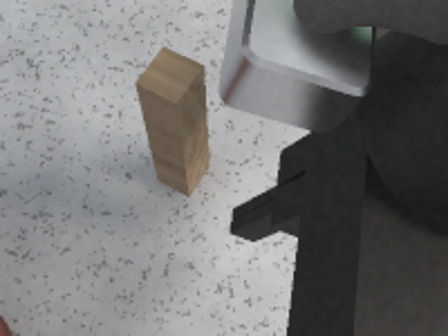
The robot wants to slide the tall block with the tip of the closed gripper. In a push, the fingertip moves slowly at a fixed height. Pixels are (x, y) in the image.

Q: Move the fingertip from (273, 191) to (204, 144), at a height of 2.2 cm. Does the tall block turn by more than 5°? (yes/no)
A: yes
